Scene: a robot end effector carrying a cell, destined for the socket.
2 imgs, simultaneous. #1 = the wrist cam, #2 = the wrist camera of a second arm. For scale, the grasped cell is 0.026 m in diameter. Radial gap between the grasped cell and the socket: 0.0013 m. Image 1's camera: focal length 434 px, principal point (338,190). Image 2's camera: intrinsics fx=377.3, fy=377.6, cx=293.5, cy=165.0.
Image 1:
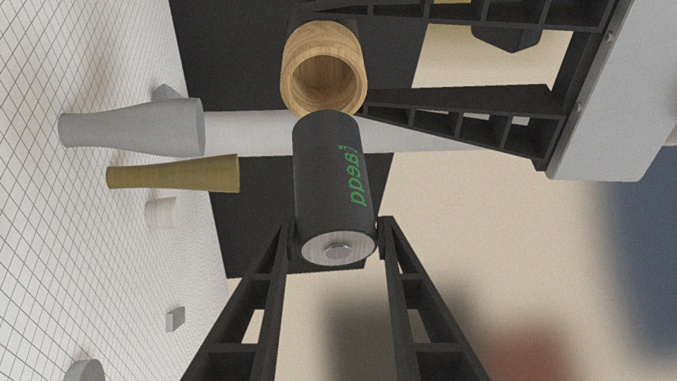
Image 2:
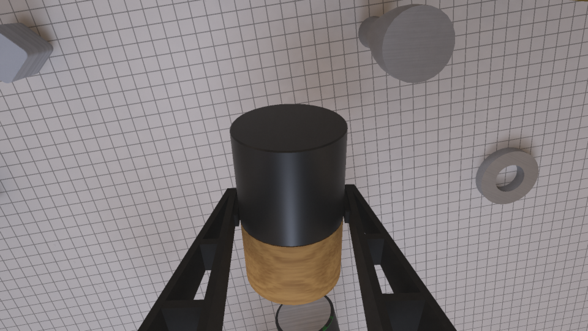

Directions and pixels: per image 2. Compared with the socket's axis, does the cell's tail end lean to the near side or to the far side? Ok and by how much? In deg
3 degrees to the near side
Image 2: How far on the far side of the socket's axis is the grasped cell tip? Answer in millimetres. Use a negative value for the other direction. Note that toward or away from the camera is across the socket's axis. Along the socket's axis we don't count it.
0
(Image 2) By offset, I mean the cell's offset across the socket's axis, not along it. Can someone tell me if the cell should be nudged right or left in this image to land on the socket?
It should be nudged left.
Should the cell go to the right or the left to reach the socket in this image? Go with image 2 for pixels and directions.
The left
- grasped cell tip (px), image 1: (325,133)
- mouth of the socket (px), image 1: (323,88)
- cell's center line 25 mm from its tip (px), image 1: (331,185)
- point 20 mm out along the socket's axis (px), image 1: (324,115)
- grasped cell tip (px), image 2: (304,312)
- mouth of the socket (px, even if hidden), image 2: (293,267)
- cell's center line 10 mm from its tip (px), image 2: (309,328)
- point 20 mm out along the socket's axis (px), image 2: (294,302)
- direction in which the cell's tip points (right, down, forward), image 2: [-0.24, -0.87, -0.44]
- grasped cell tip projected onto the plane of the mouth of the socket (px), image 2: (303,267)
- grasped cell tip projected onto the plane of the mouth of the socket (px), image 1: (324,96)
